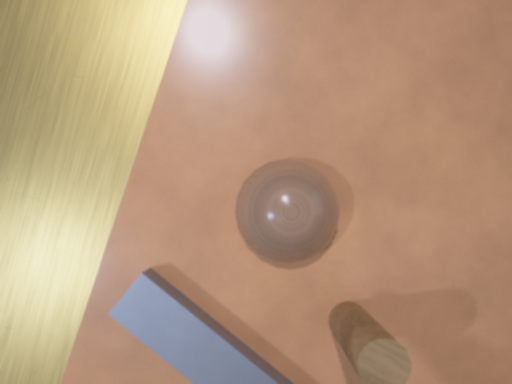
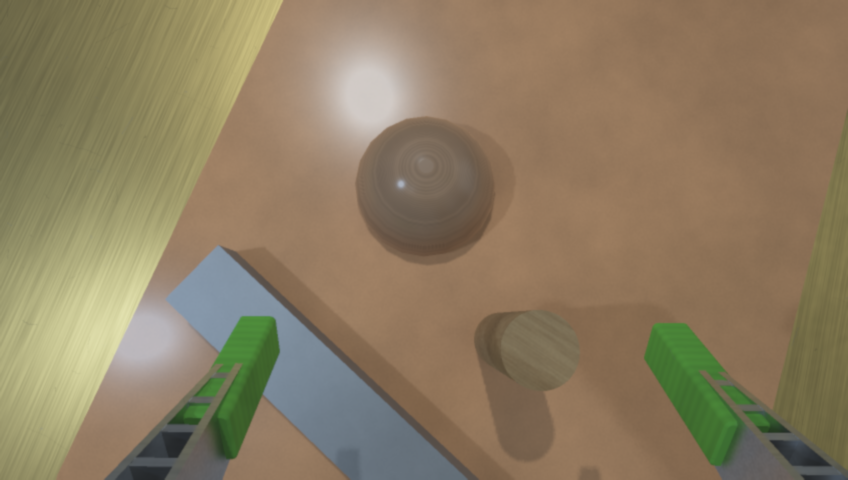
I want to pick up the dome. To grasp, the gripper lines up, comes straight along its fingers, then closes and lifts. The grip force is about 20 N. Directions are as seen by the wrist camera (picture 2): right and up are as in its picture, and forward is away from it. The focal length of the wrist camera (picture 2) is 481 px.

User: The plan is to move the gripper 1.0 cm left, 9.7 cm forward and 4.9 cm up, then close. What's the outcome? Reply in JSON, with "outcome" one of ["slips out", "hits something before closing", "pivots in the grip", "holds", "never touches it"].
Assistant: {"outcome": "slips out"}

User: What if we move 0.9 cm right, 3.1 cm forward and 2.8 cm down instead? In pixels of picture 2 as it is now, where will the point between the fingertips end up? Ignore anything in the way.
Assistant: (485, 409)
